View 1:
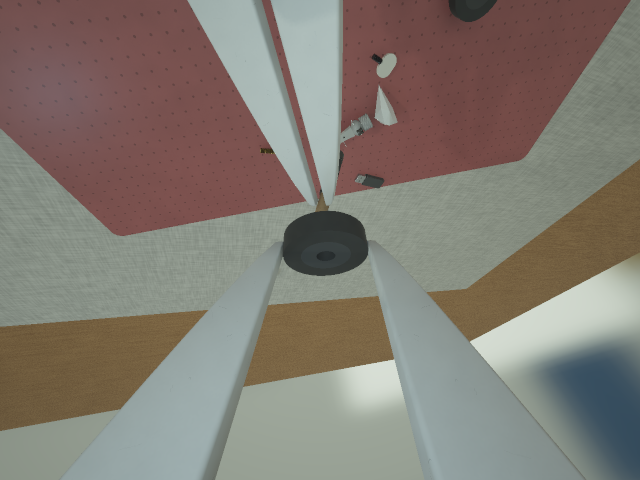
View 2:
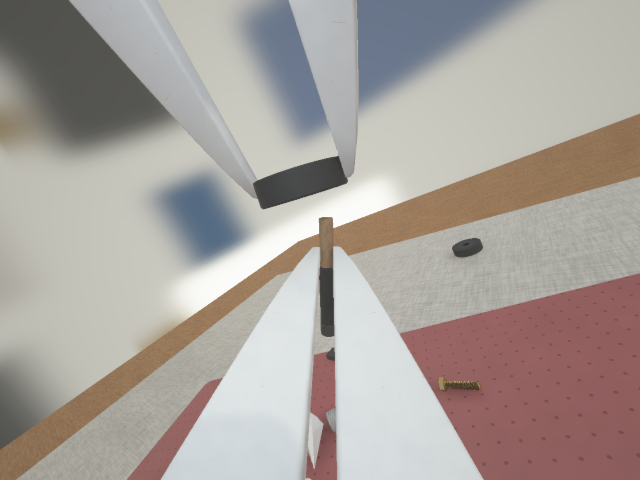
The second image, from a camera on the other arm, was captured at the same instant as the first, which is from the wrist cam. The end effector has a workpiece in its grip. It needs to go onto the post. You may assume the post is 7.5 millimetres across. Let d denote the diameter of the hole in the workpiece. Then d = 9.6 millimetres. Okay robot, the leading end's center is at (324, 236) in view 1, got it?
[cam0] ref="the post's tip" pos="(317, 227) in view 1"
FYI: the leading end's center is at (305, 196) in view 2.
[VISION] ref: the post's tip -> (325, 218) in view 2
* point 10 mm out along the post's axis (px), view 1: (313, 241)
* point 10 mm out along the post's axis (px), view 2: (325, 198)
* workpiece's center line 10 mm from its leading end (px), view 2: (298, 175)
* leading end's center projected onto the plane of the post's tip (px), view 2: (306, 221)
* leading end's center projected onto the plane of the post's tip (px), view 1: (328, 218)

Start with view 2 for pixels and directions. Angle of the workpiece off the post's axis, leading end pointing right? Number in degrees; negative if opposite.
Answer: +15

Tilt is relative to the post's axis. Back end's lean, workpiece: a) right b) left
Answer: b

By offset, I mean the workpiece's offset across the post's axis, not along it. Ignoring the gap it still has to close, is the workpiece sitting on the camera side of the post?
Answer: Yes

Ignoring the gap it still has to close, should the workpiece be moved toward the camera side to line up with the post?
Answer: No

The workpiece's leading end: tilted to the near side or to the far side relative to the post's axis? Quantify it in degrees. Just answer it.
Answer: 4 degrees to the near side

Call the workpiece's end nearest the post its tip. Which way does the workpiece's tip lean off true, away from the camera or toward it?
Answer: Toward

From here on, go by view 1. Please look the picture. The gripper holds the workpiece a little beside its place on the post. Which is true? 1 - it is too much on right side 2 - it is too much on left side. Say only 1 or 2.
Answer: 1

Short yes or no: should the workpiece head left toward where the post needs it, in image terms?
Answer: Yes
